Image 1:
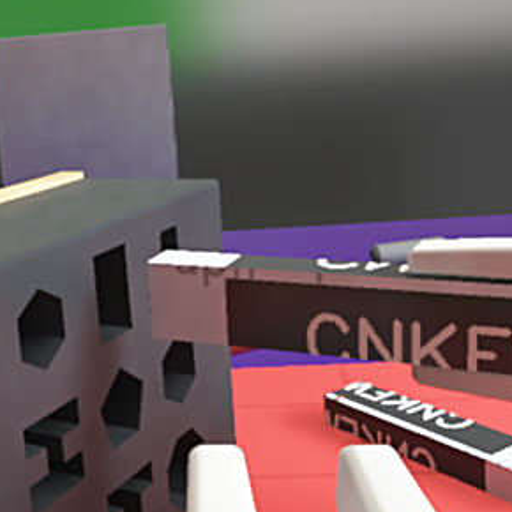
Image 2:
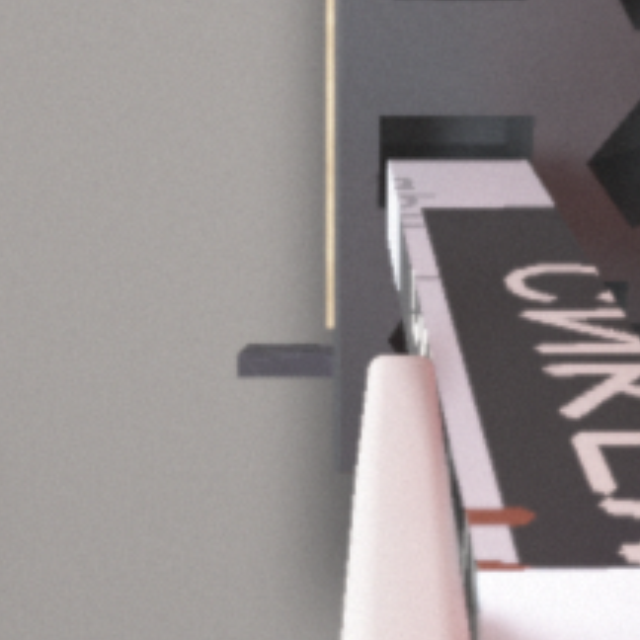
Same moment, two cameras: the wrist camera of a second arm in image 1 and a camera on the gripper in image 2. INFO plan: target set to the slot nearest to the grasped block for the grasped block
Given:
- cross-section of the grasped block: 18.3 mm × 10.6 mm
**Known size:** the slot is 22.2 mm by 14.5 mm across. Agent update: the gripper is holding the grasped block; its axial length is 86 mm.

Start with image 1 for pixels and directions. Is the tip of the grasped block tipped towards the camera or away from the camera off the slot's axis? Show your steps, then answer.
Tip at (158, 293)
50 mm back along its center line: (372, 310)
If it were straight, that would be at (366, 310)
The difference has a component of 6.7 px away from the camera
At about 1.5 px/mm, that's 6.7 / 1.5 = 4.5 mm
Its rear end leans asin(4.5 / 50) = 5° that way, so its tip points towards the camera
Final answer: towards
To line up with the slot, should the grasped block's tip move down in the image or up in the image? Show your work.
Tip at (158, 293), slot at (113, 293)
Gap along the axis ≈ 13.0 mm
Pushed straight in, it lands at (112, 289)
Its miss has a component of 3.9 px up in the image
Scale that way ≈ 4.12 px/mm
Offset = 3.9 / 4.12 = 0.9 mm
Final answer: down
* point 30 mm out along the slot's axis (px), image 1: (223, 303)
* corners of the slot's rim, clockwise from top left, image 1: (92, 256), (124, 242), (132, 328), (100, 346)
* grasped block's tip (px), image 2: (456, 198)
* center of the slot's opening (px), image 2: (455, 163)
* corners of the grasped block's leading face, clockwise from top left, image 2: (388, 161), (526, 160), (523, 235), (388, 237)
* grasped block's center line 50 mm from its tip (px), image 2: (522, 372)
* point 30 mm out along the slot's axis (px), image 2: (478, 255)
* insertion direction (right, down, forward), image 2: [0.00, -0.29, 0.96]
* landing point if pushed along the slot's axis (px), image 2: (448, 163)
